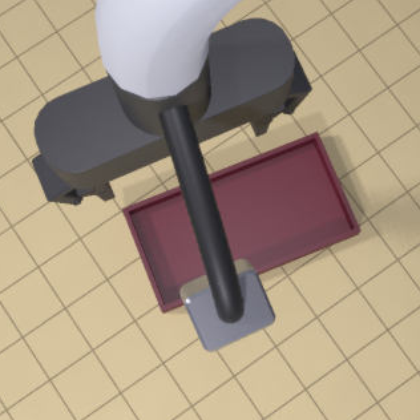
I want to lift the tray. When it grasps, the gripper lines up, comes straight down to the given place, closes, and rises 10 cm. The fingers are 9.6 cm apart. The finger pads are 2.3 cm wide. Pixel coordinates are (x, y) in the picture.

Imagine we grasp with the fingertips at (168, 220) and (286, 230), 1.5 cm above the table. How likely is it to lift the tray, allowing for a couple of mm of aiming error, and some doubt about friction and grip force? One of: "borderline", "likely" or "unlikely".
unlikely
